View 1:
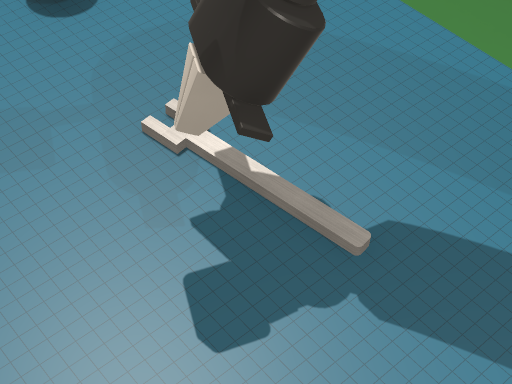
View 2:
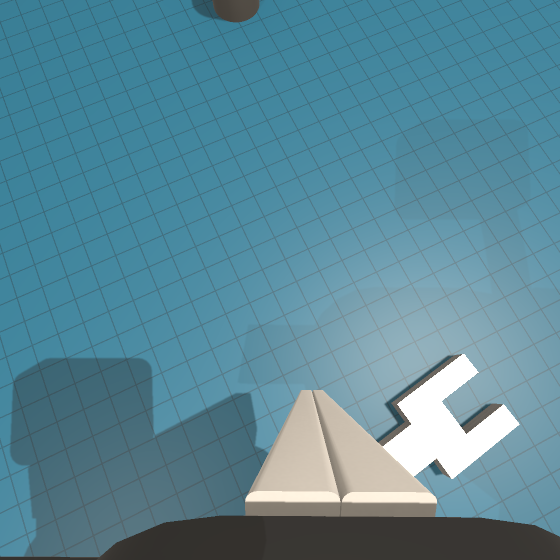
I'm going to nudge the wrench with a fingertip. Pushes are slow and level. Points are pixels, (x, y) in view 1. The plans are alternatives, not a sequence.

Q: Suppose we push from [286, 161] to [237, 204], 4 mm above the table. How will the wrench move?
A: It slides, and turns clockwise by about 25° (seen from above).

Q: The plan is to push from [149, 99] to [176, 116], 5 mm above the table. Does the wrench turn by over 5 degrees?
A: No.

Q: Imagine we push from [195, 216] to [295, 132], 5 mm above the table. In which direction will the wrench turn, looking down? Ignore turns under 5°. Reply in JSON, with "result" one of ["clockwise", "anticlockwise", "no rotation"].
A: {"result": "anticlockwise"}

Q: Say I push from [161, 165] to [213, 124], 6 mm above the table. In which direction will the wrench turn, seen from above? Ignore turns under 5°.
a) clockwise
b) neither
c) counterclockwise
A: a

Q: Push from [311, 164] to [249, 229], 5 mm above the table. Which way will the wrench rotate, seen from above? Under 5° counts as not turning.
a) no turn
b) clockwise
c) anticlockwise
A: b

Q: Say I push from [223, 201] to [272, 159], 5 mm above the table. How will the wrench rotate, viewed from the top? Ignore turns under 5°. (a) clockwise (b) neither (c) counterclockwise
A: c

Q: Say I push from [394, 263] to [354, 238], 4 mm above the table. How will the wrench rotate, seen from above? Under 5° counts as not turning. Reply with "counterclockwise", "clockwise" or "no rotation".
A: no rotation

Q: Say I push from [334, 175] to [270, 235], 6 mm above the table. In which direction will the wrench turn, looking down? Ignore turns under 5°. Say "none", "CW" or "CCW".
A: CW

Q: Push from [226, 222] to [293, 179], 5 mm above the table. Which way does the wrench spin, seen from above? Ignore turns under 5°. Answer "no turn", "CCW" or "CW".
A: CCW

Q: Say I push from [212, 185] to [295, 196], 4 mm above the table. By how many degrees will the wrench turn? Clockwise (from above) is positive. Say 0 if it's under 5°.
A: -13

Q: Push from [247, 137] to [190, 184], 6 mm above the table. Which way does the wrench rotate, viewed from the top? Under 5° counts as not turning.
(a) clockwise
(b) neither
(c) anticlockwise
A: c

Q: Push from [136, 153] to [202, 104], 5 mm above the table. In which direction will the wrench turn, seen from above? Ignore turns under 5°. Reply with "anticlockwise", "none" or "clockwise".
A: clockwise

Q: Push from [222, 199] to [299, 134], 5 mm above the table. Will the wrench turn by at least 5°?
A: Yes
